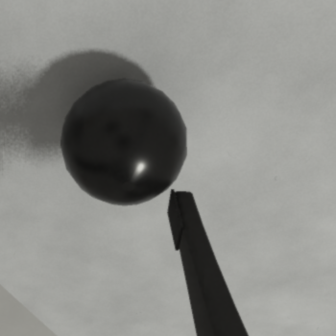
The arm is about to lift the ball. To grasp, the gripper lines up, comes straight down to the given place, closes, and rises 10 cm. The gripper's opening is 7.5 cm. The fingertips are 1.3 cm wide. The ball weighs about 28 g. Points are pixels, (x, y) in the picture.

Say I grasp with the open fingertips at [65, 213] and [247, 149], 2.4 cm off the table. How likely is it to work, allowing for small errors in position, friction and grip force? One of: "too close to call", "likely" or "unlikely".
unlikely
